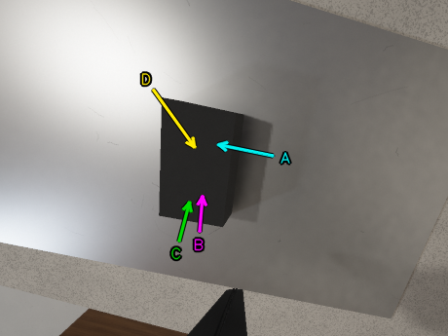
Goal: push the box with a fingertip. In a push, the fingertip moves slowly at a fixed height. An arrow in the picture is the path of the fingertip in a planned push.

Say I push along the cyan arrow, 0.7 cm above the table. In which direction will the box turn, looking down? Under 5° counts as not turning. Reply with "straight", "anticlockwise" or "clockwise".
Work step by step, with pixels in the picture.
The push goes from [272, 155] to [218, 144].
In the picture, it goes mostly left.
The center of mass is at [202, 164].
The push's line passes above the center of mass.
Pushing left, above the center of mass, turns it counterclockwise.
Answer: anticlockwise
